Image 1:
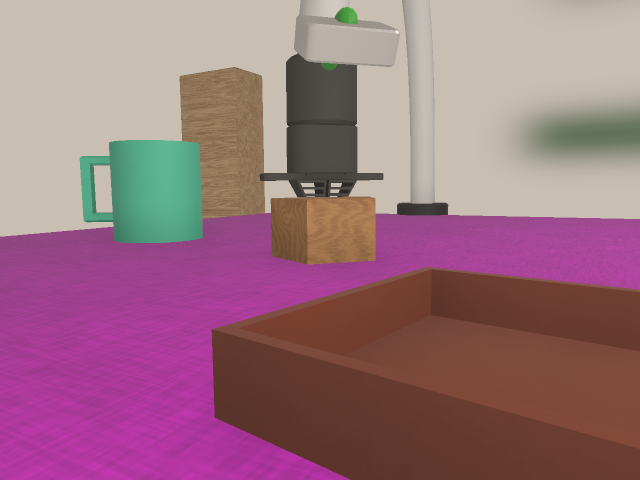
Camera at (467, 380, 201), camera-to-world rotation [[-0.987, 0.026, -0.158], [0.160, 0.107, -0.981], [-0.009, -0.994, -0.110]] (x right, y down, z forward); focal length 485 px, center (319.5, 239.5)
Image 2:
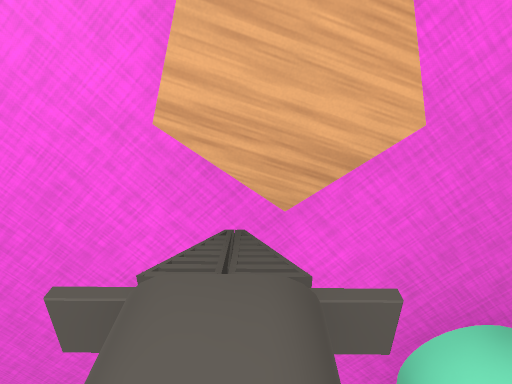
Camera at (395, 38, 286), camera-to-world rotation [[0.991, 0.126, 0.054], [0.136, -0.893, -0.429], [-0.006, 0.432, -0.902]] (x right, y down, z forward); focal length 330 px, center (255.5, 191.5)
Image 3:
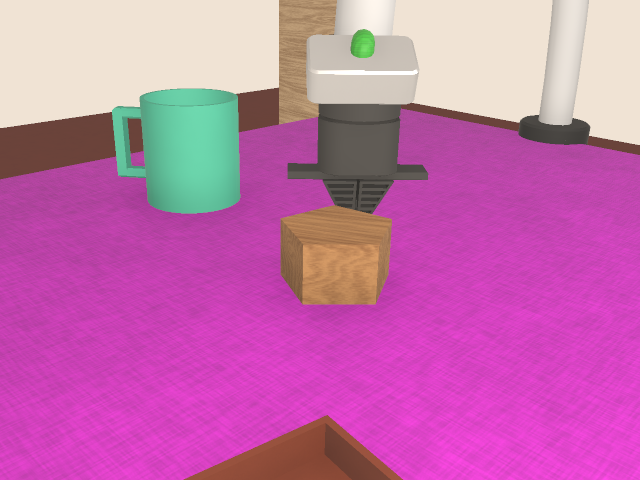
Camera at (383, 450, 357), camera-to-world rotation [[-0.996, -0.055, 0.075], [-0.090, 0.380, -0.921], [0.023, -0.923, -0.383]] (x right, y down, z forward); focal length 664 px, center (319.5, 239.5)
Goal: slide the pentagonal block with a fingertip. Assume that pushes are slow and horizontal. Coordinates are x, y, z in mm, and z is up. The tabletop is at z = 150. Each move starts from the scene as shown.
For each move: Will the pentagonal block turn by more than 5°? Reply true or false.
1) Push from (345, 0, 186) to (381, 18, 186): false
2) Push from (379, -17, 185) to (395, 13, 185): false
